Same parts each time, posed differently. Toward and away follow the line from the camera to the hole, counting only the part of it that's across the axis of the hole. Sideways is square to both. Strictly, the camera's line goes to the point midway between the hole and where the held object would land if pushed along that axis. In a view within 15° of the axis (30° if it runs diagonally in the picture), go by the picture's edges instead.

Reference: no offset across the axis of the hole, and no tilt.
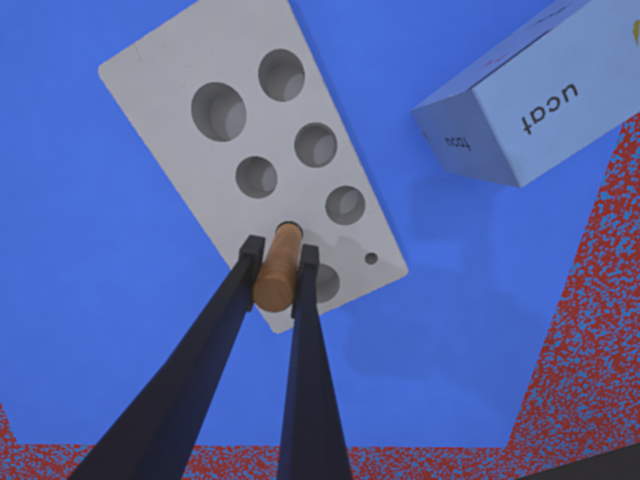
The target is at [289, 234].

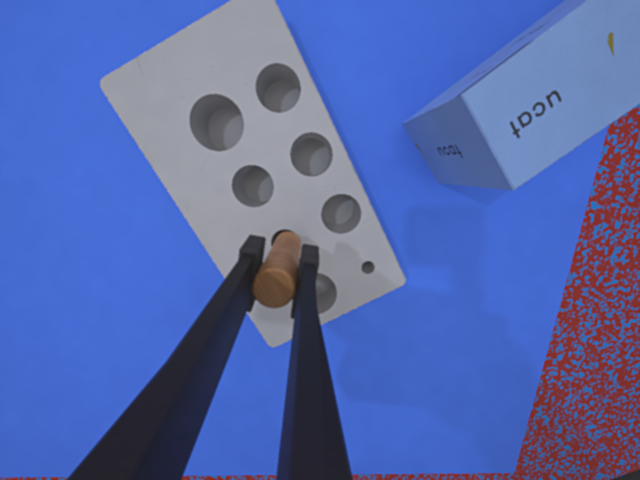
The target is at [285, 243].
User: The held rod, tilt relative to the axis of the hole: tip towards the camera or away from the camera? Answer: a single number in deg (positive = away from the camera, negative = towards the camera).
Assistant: +1
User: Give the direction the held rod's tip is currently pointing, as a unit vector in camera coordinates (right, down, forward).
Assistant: [-0.03, -0.22, 0.97]

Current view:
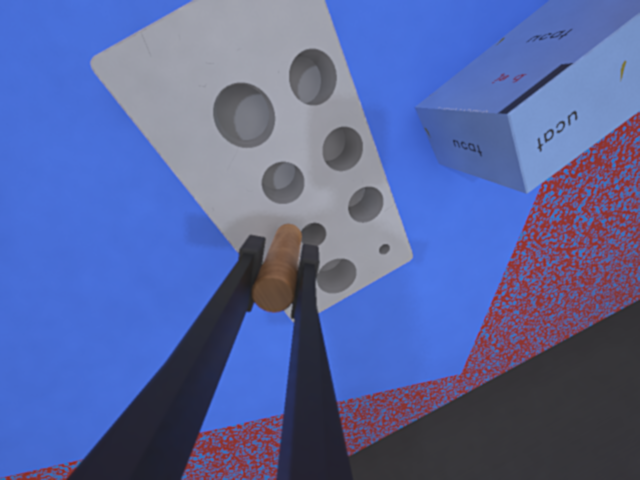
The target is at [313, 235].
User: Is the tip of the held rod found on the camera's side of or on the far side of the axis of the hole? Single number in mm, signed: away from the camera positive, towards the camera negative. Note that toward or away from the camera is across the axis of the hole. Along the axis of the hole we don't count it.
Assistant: -7.3
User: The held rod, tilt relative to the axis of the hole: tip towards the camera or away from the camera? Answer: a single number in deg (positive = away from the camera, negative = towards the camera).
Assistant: +13
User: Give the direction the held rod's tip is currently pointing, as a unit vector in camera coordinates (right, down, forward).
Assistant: [-0.02, -0.32, 0.95]

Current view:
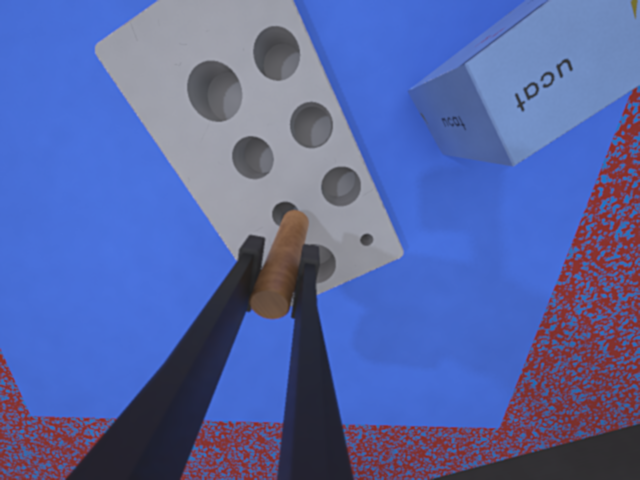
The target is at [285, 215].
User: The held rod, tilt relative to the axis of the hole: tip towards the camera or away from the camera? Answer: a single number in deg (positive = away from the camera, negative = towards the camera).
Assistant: -10
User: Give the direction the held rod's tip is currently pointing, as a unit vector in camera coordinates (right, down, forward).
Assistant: [0.07, -0.49, 0.87]

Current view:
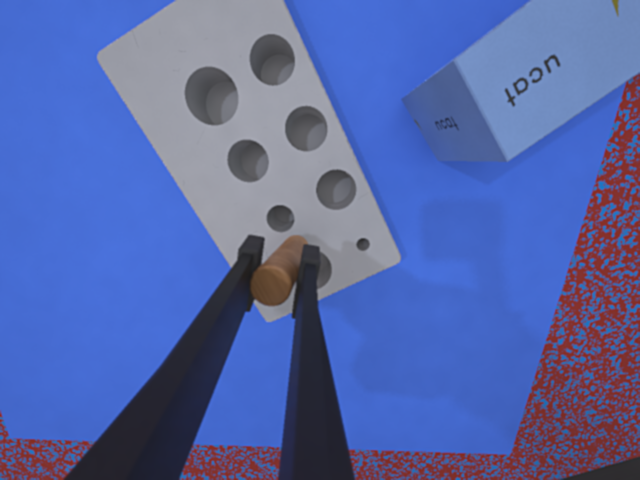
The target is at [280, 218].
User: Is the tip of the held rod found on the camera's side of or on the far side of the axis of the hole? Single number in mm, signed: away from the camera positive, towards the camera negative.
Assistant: +9.8
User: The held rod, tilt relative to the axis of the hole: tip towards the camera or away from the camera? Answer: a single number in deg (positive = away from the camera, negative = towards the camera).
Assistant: +4
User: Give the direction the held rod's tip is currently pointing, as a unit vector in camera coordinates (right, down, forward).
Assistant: [0.05, -0.18, 0.98]
